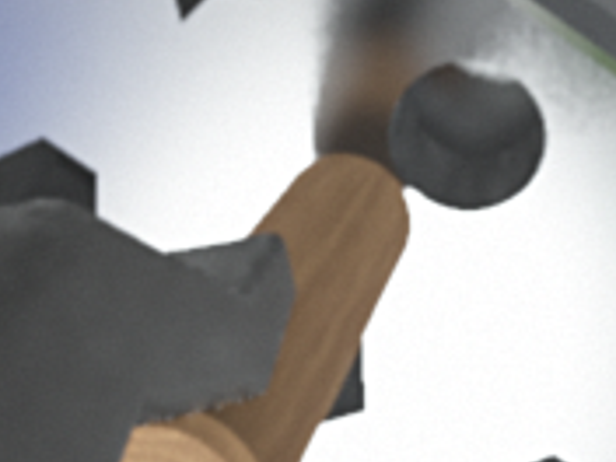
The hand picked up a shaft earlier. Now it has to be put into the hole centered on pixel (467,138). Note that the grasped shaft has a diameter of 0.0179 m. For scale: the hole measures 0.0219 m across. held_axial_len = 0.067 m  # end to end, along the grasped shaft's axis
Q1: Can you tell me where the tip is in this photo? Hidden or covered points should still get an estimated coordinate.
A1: x=348, y=215
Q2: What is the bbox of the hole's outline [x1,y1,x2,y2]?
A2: [388, 60, 547, 213]
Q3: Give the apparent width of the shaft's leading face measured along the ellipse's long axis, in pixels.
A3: 113 px
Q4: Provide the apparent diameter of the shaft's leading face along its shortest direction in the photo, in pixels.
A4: 103 px
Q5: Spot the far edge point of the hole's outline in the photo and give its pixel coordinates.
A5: x=443, y=209
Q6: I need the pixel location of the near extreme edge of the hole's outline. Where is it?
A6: x=492, y=65
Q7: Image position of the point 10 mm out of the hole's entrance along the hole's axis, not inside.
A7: x=463, y=159
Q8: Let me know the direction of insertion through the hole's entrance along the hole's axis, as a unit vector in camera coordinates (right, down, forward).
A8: [0.08, -0.26, 0.96]
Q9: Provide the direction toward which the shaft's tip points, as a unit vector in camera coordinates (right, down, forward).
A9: [0.17, -0.28, 0.94]
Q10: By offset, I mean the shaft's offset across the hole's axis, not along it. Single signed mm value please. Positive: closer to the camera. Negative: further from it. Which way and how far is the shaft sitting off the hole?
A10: -11.6
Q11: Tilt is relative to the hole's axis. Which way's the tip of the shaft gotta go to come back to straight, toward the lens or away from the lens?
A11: Away
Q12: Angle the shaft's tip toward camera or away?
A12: away
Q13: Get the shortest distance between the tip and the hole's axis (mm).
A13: 16.7 mm
